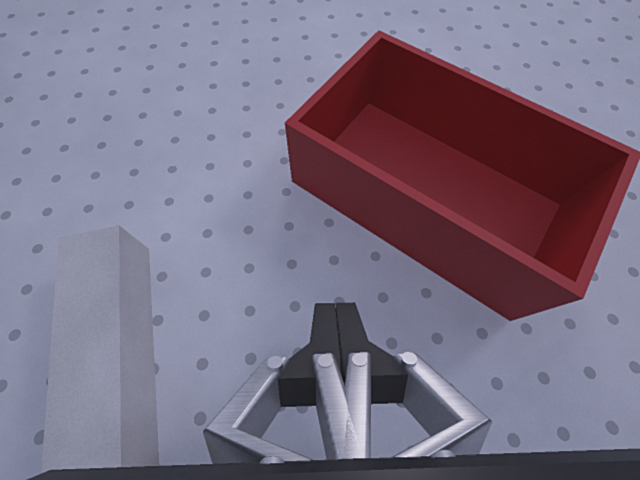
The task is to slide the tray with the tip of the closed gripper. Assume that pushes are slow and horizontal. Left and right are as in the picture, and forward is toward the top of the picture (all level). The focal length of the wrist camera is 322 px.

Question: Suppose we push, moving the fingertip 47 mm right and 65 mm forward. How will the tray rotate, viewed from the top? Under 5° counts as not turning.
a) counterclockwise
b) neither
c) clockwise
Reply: b

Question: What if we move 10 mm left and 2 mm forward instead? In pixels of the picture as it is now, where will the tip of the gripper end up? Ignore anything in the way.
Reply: (308, 310)

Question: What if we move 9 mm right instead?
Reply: (358, 316)
